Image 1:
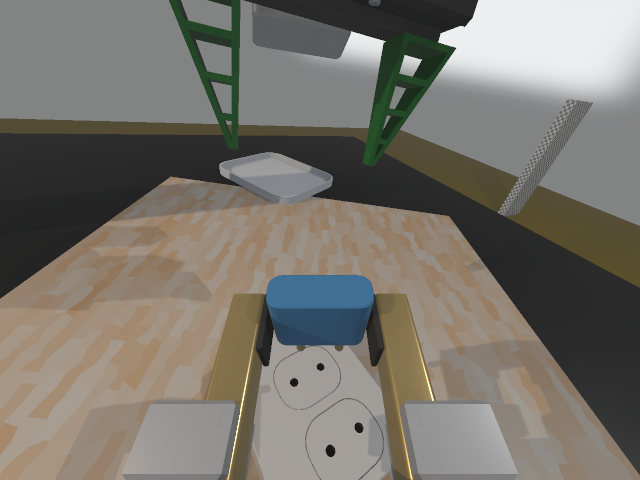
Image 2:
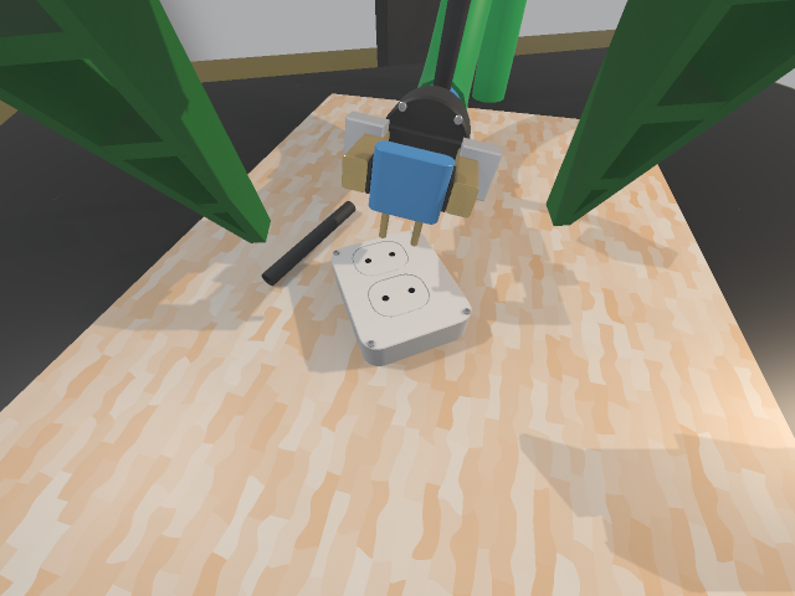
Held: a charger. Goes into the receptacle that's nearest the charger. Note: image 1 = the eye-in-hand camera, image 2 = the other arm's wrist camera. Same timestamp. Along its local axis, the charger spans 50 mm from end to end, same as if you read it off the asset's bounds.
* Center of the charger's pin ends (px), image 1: (319, 347)
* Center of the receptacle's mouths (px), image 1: (307, 374)
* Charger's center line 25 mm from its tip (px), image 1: (319, 323)
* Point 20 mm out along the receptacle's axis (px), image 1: (311, 356)
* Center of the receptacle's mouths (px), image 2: (398, 294)
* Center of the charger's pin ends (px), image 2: (398, 240)
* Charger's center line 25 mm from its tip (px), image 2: (405, 201)
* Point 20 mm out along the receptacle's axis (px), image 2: (398, 274)
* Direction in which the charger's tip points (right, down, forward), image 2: [-0.16, 0.70, 0.69]
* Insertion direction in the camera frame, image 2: [0.00, 0.62, 0.79]
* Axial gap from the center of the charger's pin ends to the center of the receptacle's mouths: 41.4 mm
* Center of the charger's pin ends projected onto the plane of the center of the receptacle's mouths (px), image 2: (397, 286)
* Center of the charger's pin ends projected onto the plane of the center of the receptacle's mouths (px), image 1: (310, 386)
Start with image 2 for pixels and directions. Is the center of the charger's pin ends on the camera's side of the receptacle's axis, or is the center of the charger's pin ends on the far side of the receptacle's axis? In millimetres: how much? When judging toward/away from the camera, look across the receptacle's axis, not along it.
7.1 mm to the far side
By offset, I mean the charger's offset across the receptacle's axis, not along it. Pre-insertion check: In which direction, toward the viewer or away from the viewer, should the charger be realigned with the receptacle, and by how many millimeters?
Toward the viewer, 7.1 mm
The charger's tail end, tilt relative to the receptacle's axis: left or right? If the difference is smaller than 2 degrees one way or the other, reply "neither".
Right
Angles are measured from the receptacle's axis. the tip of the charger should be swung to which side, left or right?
right
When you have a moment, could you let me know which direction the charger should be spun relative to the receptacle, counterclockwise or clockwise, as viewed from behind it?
Counterclockwise
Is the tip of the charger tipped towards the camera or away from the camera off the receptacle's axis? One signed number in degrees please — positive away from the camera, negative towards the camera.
-7
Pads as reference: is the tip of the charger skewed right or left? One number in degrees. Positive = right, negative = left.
0
